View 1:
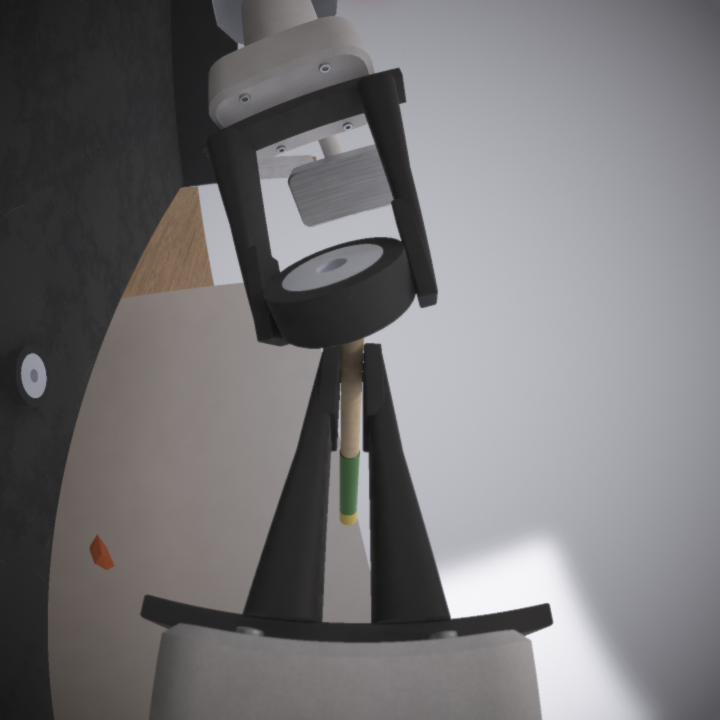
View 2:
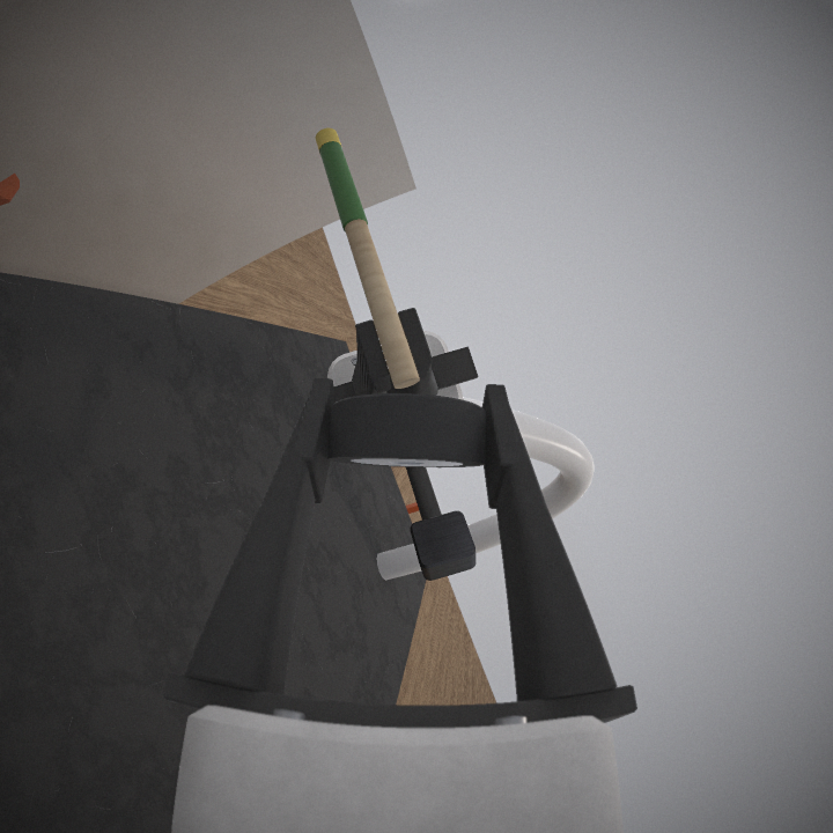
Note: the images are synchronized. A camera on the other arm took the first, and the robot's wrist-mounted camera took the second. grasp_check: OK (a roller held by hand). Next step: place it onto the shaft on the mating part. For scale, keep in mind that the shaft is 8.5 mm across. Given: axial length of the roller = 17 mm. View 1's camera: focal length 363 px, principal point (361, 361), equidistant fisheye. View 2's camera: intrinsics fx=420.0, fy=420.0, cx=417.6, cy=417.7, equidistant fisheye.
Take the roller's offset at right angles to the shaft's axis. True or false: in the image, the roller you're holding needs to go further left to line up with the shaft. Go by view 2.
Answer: False
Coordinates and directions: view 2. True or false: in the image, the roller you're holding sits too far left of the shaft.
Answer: True
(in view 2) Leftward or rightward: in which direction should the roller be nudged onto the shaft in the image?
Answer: Rightward
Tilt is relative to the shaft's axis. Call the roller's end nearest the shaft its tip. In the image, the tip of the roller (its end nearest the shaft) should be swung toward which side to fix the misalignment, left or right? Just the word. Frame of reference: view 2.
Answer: left
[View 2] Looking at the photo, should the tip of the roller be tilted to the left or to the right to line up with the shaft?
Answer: To the left.
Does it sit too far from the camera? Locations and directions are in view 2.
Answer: Yes.
